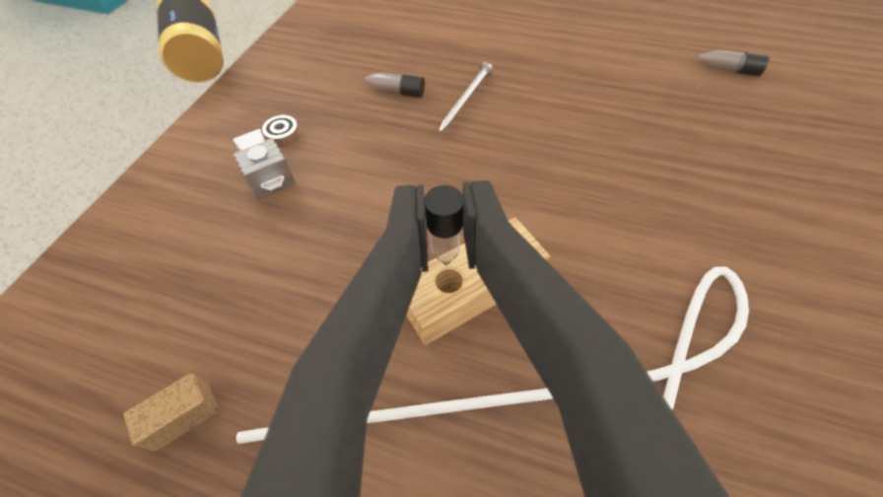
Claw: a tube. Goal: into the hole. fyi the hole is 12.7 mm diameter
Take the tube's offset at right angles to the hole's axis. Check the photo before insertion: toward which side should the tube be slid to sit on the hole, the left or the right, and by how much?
The right, 1 mm

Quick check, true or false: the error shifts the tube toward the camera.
False
